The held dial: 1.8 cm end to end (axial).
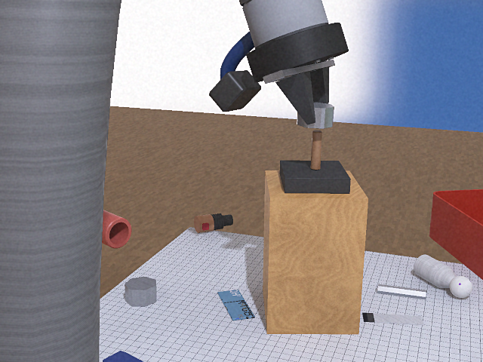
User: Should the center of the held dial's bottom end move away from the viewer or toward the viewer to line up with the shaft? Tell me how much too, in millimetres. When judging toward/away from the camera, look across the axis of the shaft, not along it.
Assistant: Can't tell exactly from this view: somewhere between 13.0 mm toward and 5.0 mm away. A closer look or another angle would help.

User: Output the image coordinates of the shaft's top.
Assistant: [317, 130]

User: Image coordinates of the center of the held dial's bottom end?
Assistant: [314, 125]

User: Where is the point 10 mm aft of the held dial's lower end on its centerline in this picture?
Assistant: [315, 113]

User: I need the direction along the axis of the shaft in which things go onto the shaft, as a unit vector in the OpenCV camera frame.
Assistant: [-0.01, 0.96, 0.28]

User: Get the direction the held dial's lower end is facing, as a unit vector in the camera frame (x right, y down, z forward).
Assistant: [-0.04, 0.96, 0.28]

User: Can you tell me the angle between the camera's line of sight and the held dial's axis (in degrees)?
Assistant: 79

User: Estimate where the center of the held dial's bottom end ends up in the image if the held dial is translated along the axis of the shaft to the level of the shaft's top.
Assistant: [314, 131]
